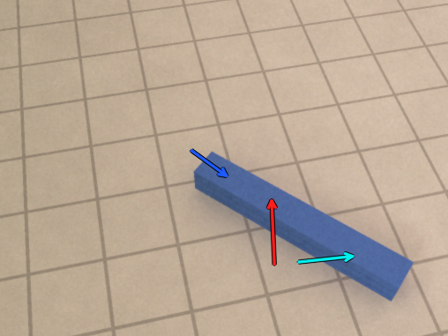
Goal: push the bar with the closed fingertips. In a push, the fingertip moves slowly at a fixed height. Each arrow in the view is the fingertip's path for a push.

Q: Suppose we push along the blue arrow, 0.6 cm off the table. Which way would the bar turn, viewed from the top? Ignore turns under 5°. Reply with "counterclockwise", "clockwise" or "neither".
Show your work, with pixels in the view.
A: The push goes from (191, 150) to (226, 175).
In the view, it goes mostly right.
The center of mass is at (297, 222). Projected to the push's height, it's at (296, 226).
The push's line passes through the center of mass.
Pushing right, through the center of mass, slides it with almost no turn.
Answer: neither
